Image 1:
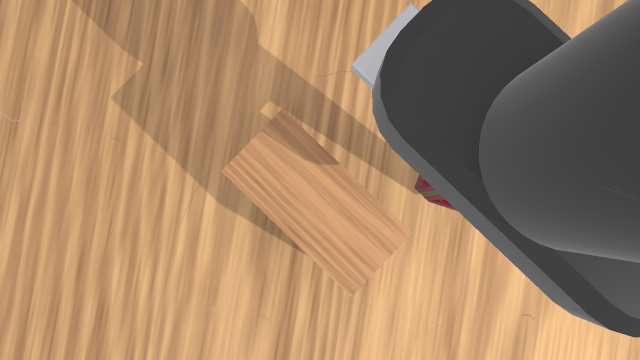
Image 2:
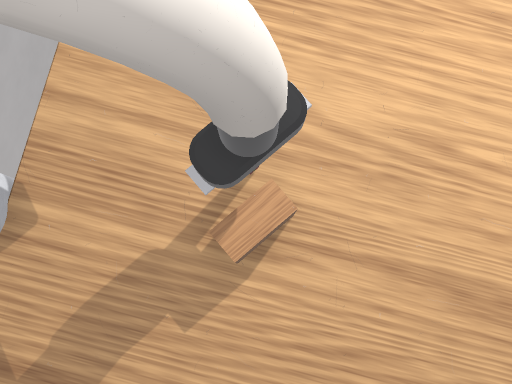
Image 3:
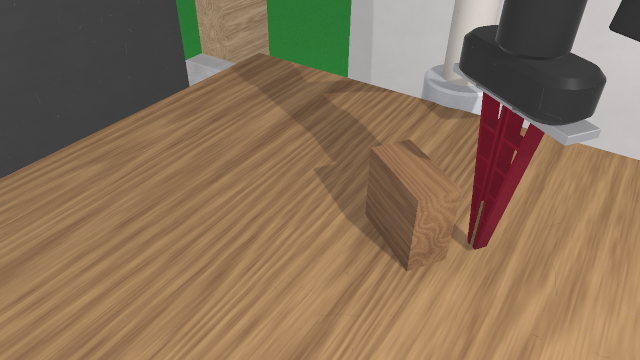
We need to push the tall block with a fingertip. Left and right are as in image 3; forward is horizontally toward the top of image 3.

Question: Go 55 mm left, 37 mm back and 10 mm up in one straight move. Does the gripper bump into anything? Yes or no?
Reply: Yes
